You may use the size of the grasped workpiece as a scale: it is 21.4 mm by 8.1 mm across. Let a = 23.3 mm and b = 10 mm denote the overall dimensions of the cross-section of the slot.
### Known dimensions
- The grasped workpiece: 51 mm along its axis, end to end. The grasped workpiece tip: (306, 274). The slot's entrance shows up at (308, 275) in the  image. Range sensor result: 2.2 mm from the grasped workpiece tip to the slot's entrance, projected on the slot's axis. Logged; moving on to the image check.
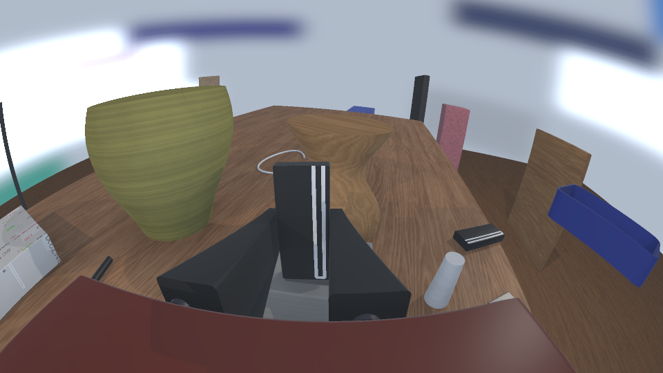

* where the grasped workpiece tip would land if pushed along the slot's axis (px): (306, 277)
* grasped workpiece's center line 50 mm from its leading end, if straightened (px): (308, 172)
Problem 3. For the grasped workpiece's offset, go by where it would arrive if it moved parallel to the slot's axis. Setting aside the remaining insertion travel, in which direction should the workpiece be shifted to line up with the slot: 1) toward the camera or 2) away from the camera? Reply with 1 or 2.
2
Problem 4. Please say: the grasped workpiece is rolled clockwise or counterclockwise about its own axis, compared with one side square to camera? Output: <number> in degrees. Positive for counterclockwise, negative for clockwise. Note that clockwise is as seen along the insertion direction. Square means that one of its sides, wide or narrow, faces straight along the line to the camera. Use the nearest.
-7
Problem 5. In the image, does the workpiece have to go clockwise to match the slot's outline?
Yes.
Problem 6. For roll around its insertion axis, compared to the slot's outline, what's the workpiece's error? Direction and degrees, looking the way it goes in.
Counterclockwise 4°
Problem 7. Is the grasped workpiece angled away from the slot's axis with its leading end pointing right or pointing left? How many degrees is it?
right, 3°
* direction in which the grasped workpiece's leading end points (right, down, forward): [0.00, 0.96, 0.29]
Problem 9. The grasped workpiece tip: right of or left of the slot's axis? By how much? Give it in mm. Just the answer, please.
left, 1 mm
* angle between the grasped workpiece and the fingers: 90°
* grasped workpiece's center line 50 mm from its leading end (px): (301, 166)
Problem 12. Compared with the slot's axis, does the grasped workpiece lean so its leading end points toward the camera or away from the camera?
toward
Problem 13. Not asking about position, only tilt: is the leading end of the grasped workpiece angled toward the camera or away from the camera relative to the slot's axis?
toward
